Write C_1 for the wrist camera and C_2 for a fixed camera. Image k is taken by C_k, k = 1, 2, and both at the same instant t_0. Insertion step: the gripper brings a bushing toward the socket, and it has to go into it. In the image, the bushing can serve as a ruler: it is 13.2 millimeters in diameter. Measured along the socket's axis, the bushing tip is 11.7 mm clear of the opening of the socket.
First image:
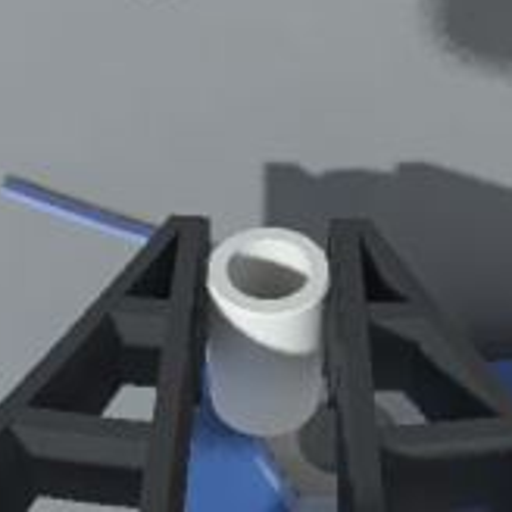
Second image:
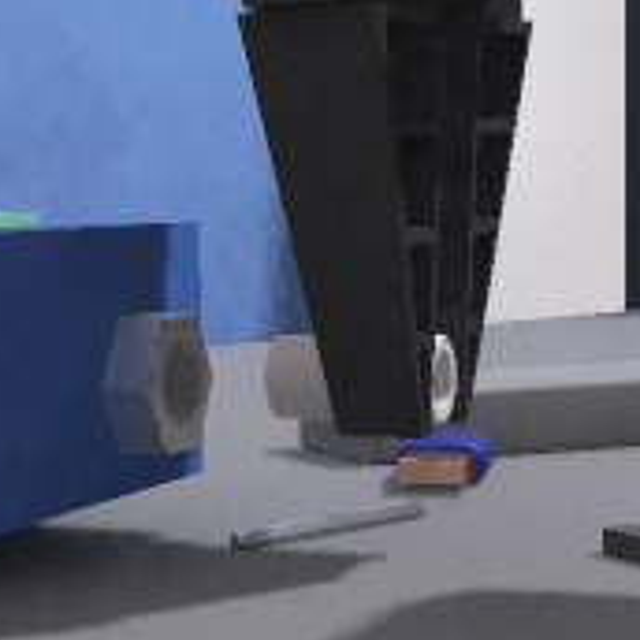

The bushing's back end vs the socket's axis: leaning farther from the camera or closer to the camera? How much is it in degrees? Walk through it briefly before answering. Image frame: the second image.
Tip at (281, 376)
20 mm back along its center line: (406, 378)
If it were straight, that would be at (406, 378)
The difference has a component of 0.0 px closer to the camera
At about 2.17 px/mm, that's 0.0 / 2.17 = 0.0 mm
Its back end leans asin(0.0 / 20) = 0° that way
Answer: 0°

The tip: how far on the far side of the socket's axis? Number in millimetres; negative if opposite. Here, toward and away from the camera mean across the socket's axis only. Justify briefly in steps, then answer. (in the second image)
The second image: tip at (281, 376), socket at (182, 383)
The first image: tip at (265, 393), socket at (348, 435)
Let g be the gap along the axis, d the offset away from the second image's camera, and s the offset downward in the second image
s ≈ -1.3 mm
In the second image it looks 15.2 mm out along the axis: 0.91 g + 0.41 d = 15.2
In the first image it looks -10.9 mm across the axis (right is positive): -1.0 d - 0.06 s = -10.9
Solving: g = 11.8 mm, d = 11.0 mm
Answer: +11.0
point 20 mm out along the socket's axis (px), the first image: (361, 357)
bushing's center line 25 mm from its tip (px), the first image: (268, 272)
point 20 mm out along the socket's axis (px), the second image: (305, 385)
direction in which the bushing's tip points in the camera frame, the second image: [-0.85, -0.02, 0.53]
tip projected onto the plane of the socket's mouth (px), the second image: (211, 375)
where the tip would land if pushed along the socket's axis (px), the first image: (263, 435)
